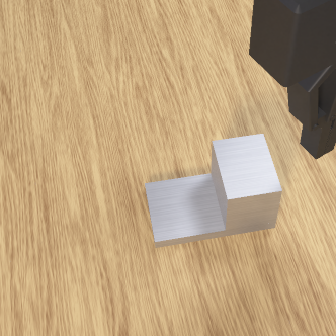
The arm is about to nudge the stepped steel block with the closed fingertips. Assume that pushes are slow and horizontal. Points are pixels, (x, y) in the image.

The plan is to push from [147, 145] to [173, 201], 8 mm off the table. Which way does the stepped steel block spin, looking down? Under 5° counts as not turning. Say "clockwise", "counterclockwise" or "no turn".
counterclockwise
